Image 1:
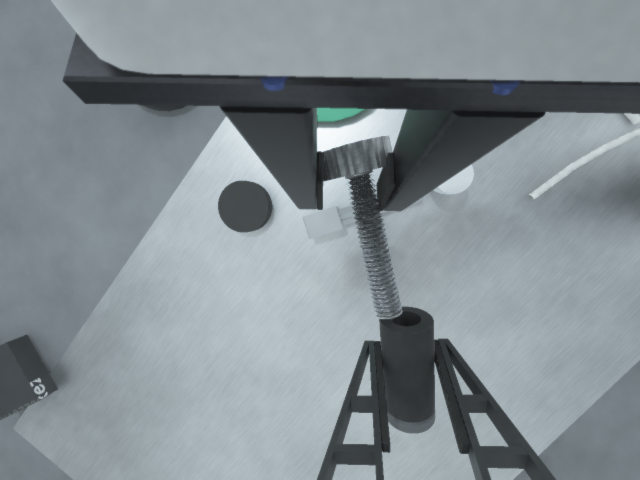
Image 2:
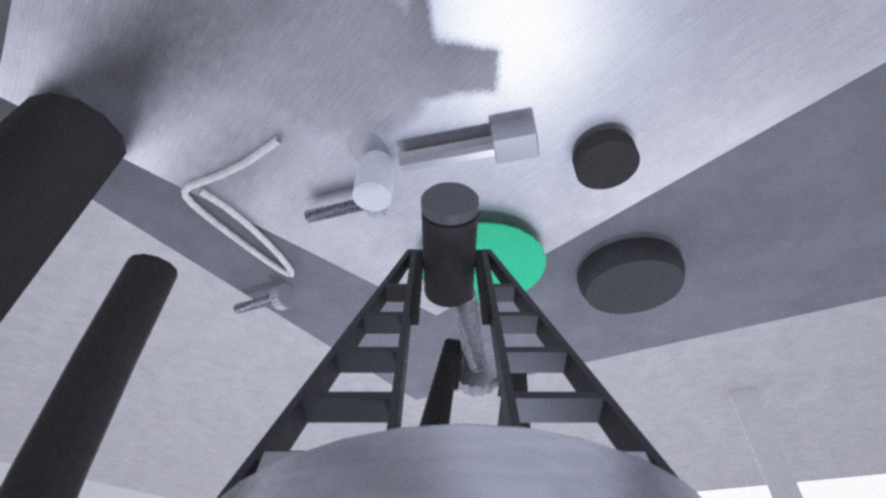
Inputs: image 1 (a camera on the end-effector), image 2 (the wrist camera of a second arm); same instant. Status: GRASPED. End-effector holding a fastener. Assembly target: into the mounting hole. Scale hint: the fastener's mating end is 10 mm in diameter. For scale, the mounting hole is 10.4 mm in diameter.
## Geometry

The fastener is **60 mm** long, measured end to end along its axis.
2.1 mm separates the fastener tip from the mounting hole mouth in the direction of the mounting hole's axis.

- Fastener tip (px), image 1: [389, 313]
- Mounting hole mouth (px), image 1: [405, 318]
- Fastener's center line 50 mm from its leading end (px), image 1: [358, 174]
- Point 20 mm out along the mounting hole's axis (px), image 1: [403, 265]
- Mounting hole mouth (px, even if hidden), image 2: [448, 289]
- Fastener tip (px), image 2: [463, 293]
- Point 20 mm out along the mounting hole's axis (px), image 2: [448, 324]
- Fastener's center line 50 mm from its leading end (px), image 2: [475, 362]
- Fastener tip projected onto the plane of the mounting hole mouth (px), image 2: [464, 289]
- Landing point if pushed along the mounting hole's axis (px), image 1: [389, 318]

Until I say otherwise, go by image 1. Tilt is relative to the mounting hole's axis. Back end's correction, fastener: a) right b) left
a

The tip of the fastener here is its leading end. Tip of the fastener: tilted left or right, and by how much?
Right by 8°

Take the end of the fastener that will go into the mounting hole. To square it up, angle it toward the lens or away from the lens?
Away from the lens

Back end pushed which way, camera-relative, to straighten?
Toward the camera.

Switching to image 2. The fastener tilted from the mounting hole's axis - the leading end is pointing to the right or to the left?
Left

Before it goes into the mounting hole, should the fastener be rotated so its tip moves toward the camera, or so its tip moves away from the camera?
It should be rotated so its tip moves away from the camera.

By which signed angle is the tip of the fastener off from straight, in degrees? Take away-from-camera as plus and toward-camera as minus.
-5°
